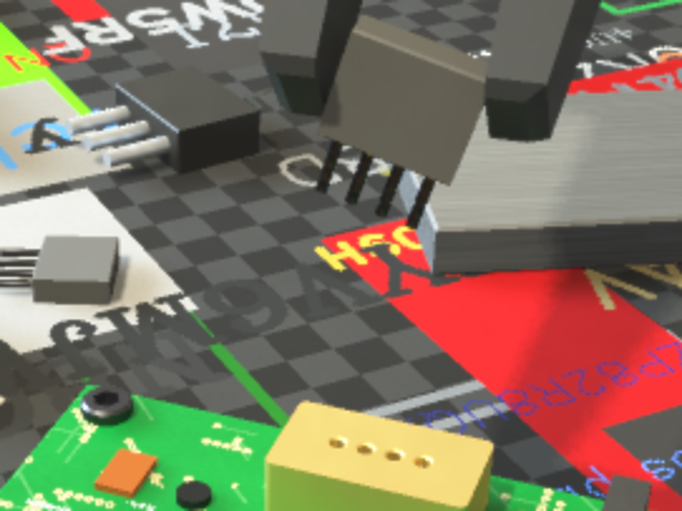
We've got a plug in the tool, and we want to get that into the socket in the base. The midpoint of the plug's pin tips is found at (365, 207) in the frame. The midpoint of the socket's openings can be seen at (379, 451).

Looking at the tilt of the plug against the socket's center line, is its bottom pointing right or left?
Left

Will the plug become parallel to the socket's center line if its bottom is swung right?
Yes

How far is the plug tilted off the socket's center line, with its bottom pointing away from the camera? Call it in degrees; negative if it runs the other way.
4
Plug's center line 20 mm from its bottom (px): (426, 48)
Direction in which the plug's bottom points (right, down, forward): [-0.22, 0.77, 0.59]
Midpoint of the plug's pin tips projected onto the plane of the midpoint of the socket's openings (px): (353, 457)
